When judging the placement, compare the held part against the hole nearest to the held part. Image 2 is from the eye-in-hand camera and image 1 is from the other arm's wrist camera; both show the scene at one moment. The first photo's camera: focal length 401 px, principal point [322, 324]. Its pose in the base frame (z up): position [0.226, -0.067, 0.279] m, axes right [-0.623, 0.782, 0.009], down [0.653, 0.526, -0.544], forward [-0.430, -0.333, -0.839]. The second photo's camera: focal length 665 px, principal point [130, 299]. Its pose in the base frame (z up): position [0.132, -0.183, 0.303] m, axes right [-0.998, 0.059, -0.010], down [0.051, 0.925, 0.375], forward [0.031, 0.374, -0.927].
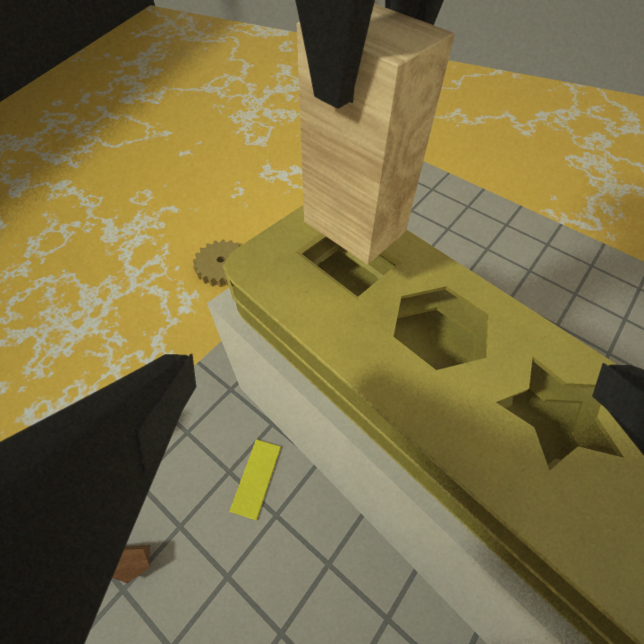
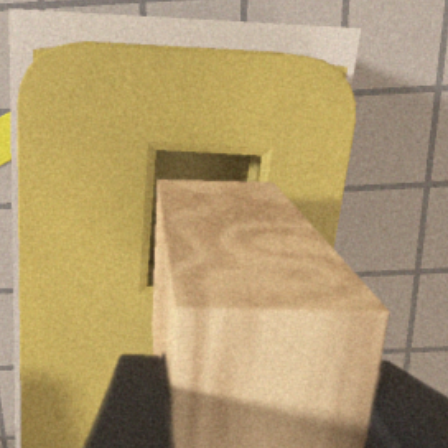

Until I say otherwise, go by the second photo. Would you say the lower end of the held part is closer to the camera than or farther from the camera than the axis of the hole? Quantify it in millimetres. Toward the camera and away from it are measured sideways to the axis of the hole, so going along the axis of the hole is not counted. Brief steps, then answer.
The second photo: tip at [210, 256], hole at [202, 224]
The first photo: tip at [354, 227], hole at [348, 257]
Let g be the gap along the axis, d the offset away from the second photo's camera, and s the offset to the right in the second photo
s ≈ -0.8 mm
In the second photo it looks 7.4 mm out along the axis: 0.29 g + 0.96 d + 0.01 s = 7.4
In the first photo it looks 12.8 mm out along the axis: 0.68 g - 0.2 d + 0.71 s = 12.8
Solving: g = 20.1 mm, d = 1.6 mm
So: 1.6 mm farther
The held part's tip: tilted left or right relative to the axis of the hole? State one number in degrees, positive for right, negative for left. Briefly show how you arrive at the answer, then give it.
Tip at [210, 256]
50 mm back along its center line: [242, 357]
If it were straight, that would be at [242, 357]
The difference has a component of 0.0 px right
At about 6.41 px/mm, that's 0.0 / 6.41 = 0.0 mm
Its back end leans asin(0.0 / 50) = 0° that way
So: 0
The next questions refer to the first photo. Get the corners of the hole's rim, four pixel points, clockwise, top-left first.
[301, 251], [339, 224], [396, 263], [358, 295]
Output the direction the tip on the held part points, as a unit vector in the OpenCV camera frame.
[-0.01, 0.54, 0.84]
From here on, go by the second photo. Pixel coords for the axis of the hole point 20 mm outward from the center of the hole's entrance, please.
[210, 248]
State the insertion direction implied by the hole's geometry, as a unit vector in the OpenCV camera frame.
[0.01, -0.38, 0.93]
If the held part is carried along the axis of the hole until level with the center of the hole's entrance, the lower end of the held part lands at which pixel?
[202, 231]
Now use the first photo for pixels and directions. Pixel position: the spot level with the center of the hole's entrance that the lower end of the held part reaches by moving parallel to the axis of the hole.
[351, 259]
